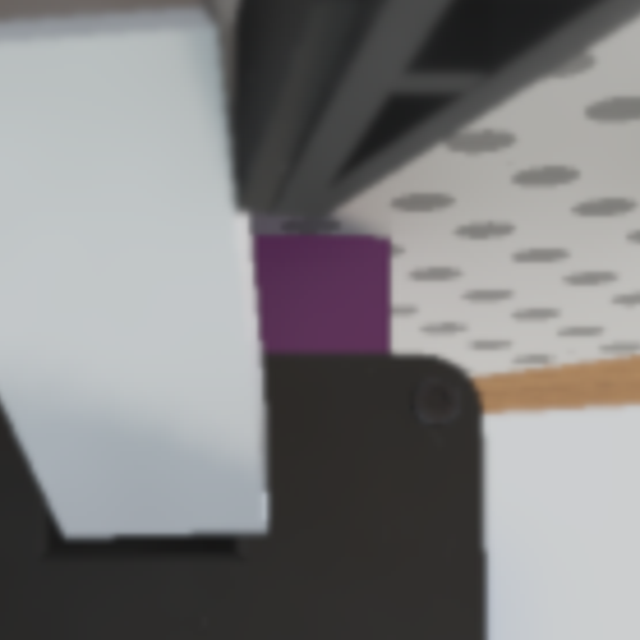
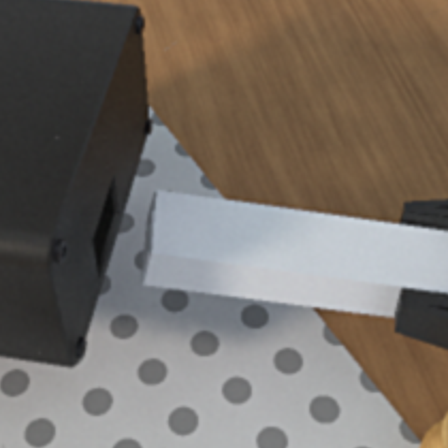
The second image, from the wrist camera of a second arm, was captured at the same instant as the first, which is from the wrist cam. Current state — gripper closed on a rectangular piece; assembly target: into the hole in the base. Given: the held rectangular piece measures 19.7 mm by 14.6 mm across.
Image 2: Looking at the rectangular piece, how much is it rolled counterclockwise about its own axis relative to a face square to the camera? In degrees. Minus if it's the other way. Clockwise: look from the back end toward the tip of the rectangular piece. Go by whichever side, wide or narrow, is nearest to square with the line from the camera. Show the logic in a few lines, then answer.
Across its tip, its midline runs from x=144, y=266 to x=149, y=208
Square to the camera, that would run from x=142, y=272 to x=152, y=201
So it's rolled about 36° clockwise
Answer: -36
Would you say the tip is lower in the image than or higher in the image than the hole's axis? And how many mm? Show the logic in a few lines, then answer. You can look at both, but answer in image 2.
Tip at x=147, y=236, hole at x=106, y=226
Gap along the axis ≈ 11.3 mm
Pushed straight in, it lands at x=104, y=230
Its miss has a component of 4.9 px toward the bottom of the picture
Scale that way ≈ 3.88 px/mm
Offset = 4.9 / 3.88 = 1.3 mm
Answer: lower, 1.3 mm
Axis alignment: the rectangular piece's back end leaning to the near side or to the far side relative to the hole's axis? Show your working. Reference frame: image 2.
If it were straight, the rectangular piece would be seen about 80° from end-on
It's seen about 94° from end-on
Its back end leans 94 - 80 = 14° to the far side, so its tip points to the near side
Answer: far side
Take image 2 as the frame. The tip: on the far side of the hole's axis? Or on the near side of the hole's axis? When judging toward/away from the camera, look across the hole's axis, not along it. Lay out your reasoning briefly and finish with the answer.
Tip at x=147, y=236, hole at x=106, y=226
Gap along the axis ≈ 11.3 mm
Pushed straight in, it lands at x=104, y=230
Its miss has a component of 0.9 px to the near side
Scale that way ≈ 0.86 px/mm
Offset = 0.9 / 0.86 = 1.0 mm
Answer: near side
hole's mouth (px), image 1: x=143, y=480
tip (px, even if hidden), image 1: x=165, y=466
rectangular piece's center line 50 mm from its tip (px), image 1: x=105, y=232
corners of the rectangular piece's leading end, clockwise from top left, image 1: x=75, y=408, x=256, y=401, x=259, y=526, x=73, y=531
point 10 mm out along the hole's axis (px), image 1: x=148, y=466
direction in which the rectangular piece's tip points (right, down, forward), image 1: [0.15, 0.32, 0.94]
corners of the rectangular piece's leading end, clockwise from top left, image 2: x=153, y=193, x=148, y=251, x=141, y=280, x=146, y=222
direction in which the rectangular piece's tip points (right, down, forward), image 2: [-0.98, -0.15, -0.12]
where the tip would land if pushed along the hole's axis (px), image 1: x=158, y=480
